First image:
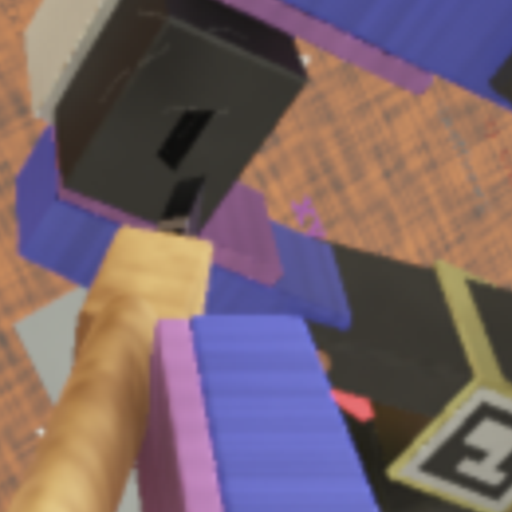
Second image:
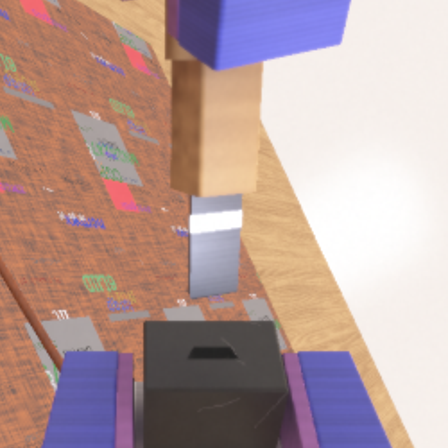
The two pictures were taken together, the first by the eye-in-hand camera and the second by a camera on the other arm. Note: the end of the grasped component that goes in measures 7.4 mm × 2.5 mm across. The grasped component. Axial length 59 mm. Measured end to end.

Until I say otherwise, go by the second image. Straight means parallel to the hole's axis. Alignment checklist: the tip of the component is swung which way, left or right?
right
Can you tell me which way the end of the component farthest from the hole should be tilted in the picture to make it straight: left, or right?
Right
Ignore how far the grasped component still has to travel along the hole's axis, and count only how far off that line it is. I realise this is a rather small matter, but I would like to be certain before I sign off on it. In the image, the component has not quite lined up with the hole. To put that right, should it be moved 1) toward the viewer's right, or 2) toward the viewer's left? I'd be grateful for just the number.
1
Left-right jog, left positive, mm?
-1.2 mm
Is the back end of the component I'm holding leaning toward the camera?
No.
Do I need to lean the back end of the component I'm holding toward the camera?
Yes.
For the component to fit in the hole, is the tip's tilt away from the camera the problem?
No
